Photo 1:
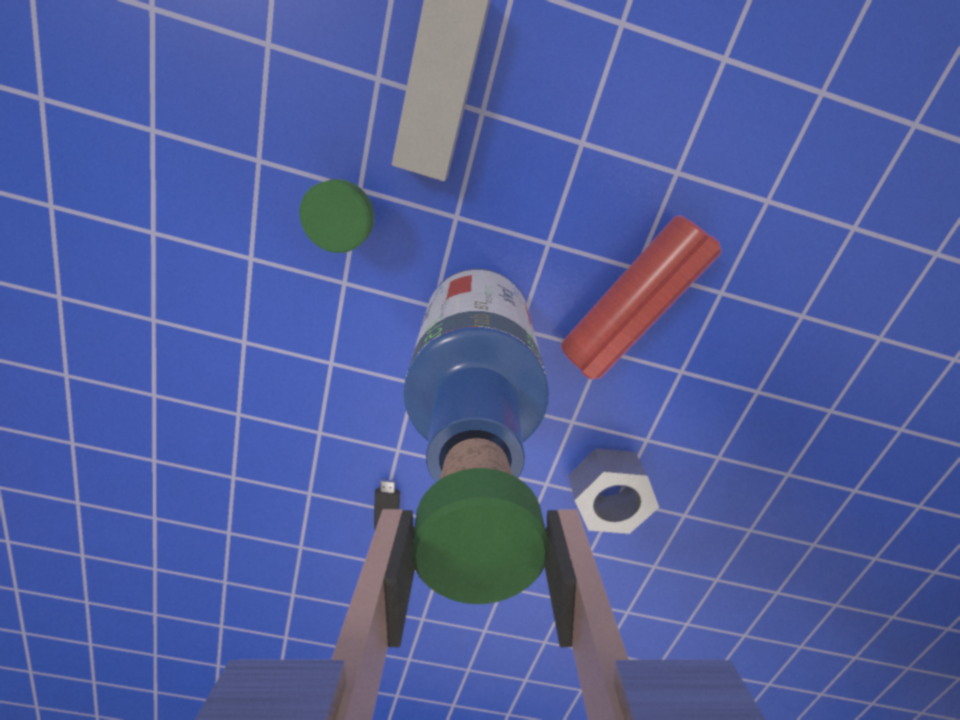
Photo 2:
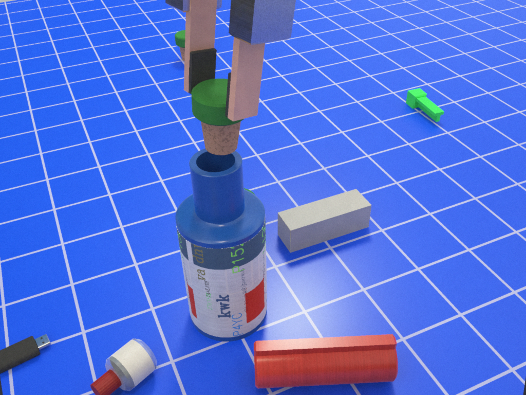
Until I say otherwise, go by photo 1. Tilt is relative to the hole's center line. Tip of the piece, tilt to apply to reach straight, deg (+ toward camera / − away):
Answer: 2°
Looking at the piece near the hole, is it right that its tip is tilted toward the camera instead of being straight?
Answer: No
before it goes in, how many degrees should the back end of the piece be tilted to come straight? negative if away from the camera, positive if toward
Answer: -2°
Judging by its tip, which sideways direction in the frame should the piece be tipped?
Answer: Right
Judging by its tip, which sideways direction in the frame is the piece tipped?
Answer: Left
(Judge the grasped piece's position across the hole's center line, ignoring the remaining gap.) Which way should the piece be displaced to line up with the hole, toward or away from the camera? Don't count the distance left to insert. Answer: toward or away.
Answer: away
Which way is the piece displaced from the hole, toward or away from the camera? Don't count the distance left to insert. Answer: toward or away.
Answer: toward
